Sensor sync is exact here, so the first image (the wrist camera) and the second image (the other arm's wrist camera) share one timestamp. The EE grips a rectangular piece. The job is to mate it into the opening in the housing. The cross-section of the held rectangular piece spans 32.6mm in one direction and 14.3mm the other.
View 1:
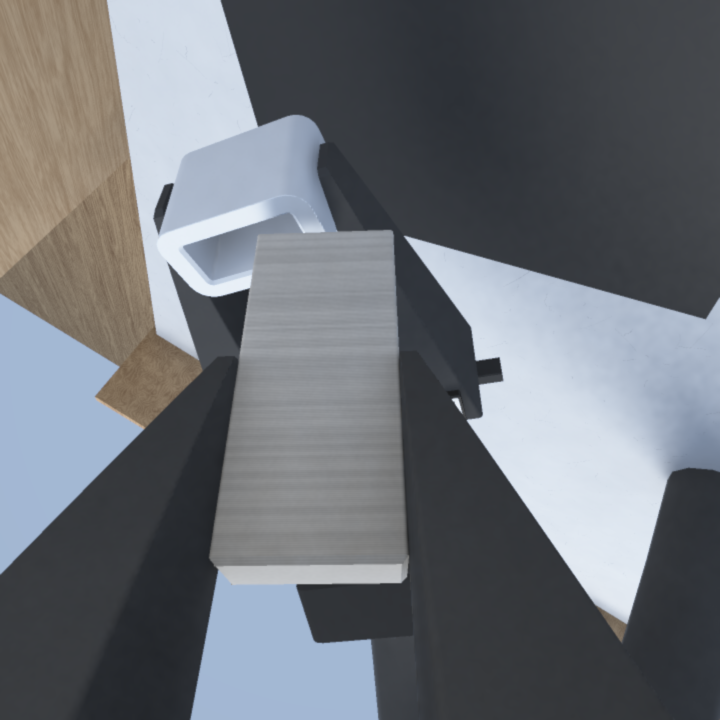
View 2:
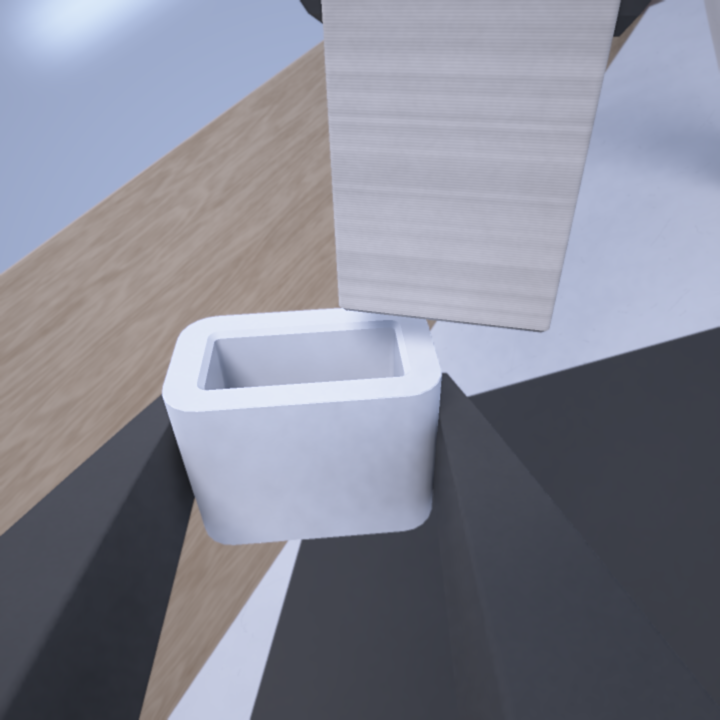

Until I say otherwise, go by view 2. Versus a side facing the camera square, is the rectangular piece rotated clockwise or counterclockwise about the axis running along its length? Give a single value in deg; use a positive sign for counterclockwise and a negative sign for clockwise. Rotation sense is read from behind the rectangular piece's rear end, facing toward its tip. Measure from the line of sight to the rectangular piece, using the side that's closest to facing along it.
-5.0
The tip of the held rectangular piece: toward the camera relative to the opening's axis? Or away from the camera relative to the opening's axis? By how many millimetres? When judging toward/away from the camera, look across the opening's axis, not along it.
away, 2 mm
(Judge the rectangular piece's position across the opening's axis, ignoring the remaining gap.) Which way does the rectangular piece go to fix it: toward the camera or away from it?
Toward the camera, 2 mm.
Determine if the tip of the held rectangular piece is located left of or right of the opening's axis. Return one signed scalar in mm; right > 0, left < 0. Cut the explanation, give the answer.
24
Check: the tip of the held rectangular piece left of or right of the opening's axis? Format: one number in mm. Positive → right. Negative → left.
24
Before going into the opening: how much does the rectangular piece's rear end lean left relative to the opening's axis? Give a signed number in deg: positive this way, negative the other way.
-0.1
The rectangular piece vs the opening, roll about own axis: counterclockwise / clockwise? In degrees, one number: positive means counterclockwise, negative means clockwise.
-18.5
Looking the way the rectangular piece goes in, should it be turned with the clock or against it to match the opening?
Against it
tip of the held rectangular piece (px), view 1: x=327, y=250
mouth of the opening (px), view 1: x=247, y=251
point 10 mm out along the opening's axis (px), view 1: x=243, y=278
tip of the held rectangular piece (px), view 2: x=445, y=301
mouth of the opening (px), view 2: x=304, y=352
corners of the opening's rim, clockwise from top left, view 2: x=213, y=334, x=394, y=322, x=405, y=372, x=202, y=386
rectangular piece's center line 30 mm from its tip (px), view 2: x=460, y=107
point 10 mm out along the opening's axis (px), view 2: x=299, y=303
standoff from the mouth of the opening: 8 mm
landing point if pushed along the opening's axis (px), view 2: x=442, y=343
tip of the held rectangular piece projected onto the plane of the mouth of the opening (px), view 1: x=328, y=227
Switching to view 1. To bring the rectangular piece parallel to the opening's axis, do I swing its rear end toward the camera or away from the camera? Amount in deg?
0.0°
